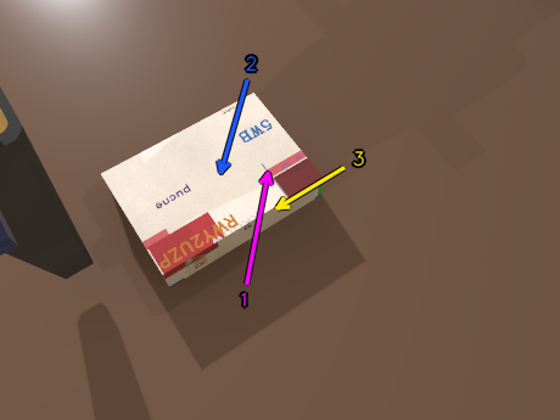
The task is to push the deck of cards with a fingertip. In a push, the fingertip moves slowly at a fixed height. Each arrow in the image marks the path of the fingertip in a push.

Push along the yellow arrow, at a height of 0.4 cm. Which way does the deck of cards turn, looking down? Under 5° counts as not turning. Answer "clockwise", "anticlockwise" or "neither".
clockwise
